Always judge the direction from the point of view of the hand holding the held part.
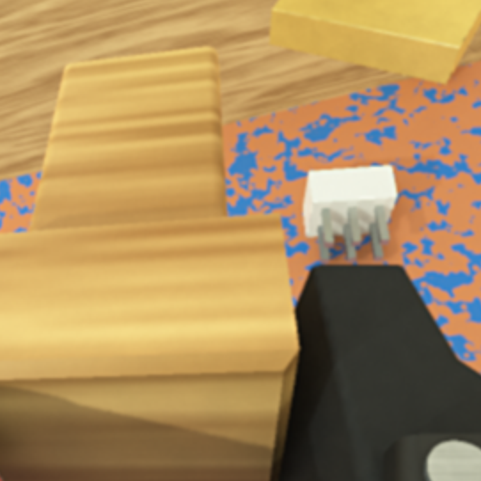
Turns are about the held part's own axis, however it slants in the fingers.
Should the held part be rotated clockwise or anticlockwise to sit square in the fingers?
Clockwise
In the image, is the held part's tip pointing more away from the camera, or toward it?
Away
